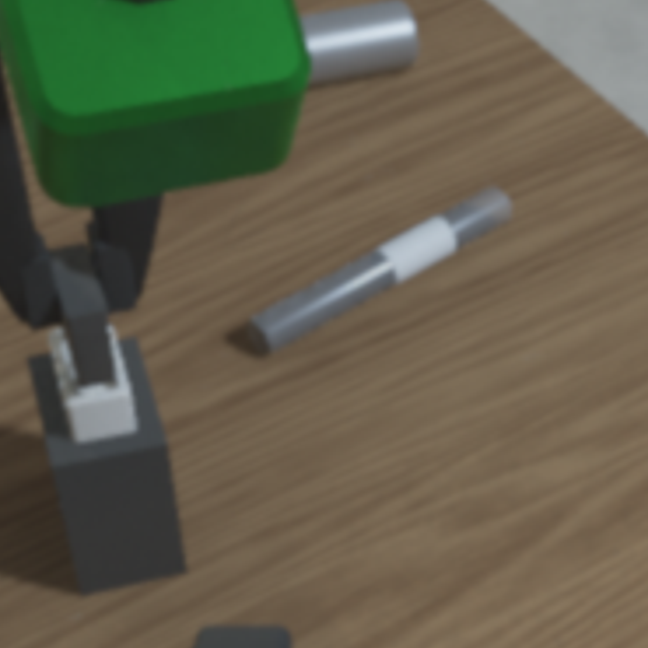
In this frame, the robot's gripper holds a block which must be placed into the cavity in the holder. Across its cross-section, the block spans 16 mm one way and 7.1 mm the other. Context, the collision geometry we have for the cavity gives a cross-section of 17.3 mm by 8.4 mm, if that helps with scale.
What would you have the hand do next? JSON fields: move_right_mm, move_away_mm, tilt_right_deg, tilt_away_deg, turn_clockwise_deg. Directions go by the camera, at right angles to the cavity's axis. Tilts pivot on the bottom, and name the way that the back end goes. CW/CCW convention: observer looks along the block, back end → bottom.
{"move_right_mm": -0.4, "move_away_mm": 3.5, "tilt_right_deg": 0, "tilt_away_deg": 8, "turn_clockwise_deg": 3}

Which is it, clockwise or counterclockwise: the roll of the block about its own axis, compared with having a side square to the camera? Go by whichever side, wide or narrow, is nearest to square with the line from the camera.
Counterclockwise
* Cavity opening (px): (88, 360)
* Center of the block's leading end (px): (88, 352)
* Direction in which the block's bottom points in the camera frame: [-0.13, 0.53, 0.84]
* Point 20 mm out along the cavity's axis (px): (72, 280)
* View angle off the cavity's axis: 46°
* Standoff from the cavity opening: 0.005 m
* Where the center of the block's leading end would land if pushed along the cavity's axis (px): (92, 373)
